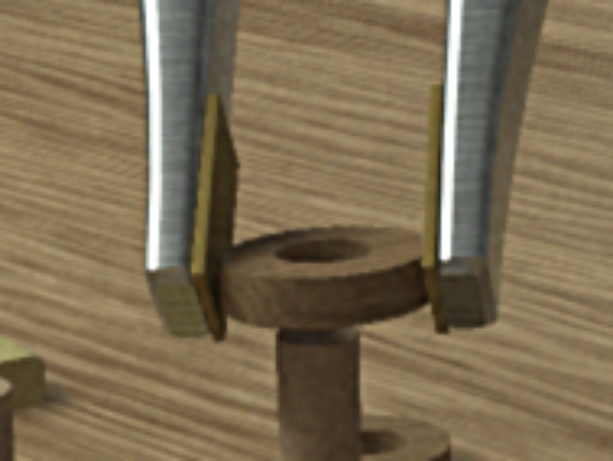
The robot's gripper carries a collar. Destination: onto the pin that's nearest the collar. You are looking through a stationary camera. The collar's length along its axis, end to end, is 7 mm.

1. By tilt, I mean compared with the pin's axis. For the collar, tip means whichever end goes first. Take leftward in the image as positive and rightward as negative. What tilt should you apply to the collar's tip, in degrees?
2.5°
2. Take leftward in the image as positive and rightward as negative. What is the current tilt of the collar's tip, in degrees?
-2.5°
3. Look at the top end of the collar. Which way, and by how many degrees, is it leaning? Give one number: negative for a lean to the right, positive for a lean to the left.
+2.5°
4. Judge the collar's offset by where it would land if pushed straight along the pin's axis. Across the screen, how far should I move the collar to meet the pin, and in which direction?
1 mm to the left
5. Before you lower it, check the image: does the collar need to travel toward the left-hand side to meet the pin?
Yes
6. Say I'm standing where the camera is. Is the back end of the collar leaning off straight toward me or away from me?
Away
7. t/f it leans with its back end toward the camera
false
